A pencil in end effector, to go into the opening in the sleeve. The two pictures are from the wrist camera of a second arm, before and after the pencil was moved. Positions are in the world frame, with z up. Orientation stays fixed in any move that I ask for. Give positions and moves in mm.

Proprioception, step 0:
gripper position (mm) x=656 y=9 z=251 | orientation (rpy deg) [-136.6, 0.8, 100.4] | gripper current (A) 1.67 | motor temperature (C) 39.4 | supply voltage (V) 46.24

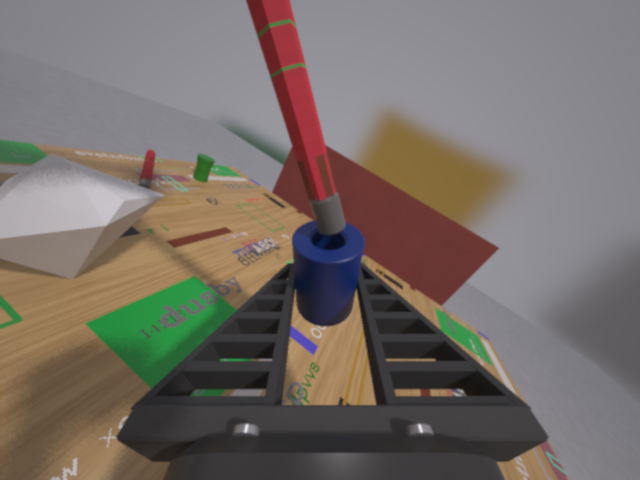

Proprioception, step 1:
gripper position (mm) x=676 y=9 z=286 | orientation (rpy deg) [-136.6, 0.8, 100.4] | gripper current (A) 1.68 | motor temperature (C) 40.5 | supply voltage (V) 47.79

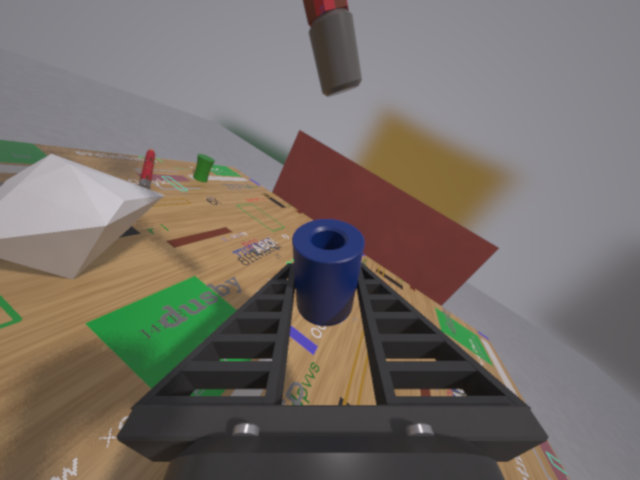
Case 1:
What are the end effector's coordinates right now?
x=676 y=9 z=286
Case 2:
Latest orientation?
[-136.6, 0.8, 100.4]
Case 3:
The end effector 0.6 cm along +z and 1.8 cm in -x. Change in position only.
x=-18 y=0 z=6
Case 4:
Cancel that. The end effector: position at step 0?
x=656 y=9 z=251
